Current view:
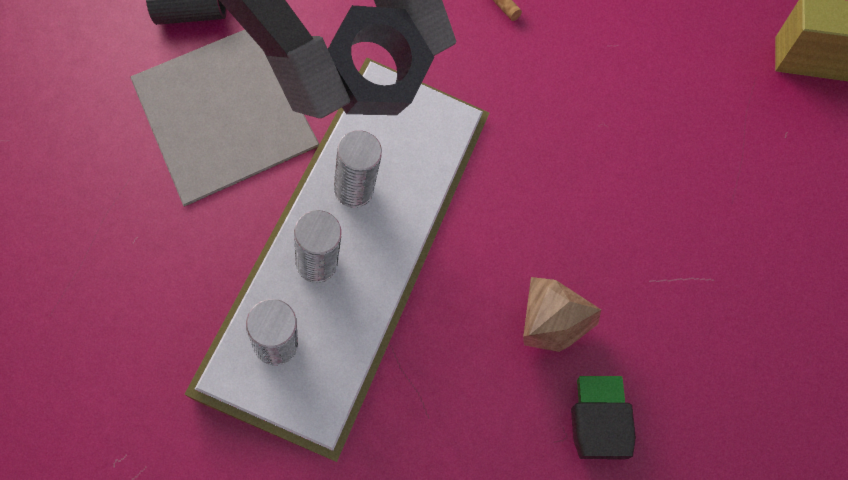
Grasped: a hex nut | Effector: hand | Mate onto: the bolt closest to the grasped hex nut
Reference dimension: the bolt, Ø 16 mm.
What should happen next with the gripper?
Swing the hex nut's tail end 12° left and 13° away from the camera, pivoting on its leading end. Shift the hex nut 1.0 mm right and 1.0 mm towards the camera. Then guide it straight on.

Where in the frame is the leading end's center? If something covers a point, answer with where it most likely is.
[368, 70]

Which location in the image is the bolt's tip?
[359, 149]

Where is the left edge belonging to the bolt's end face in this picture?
[339, 146]

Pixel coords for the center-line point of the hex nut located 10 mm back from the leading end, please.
[378, 58]

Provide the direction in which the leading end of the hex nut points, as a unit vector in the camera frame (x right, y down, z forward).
[-0.33, 0.08, 0.94]

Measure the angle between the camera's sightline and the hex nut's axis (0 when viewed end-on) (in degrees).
24°

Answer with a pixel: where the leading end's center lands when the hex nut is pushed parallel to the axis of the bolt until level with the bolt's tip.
[357, 146]
